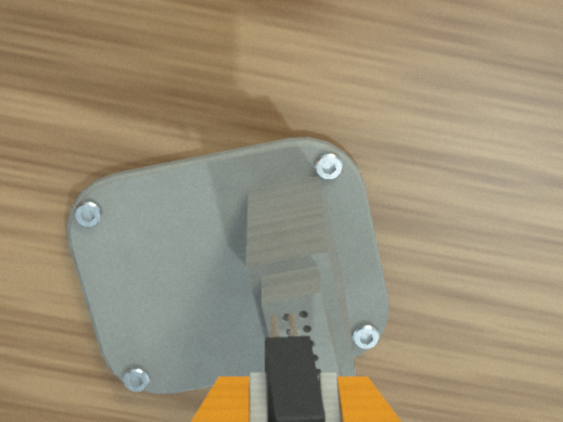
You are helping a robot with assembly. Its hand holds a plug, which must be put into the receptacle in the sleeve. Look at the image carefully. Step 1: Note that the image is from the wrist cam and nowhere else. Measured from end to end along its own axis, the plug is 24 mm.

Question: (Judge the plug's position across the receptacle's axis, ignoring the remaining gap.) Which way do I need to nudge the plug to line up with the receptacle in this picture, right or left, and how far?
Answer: Right, 3 mm
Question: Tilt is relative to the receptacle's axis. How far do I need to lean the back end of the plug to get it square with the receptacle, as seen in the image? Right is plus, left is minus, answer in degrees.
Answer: -4°
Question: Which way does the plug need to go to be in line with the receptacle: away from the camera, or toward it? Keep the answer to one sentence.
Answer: It needs to go away from the camera.
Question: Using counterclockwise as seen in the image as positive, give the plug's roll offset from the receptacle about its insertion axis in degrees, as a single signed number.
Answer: -12
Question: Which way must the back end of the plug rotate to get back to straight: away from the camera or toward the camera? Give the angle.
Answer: Toward the camera, 2°
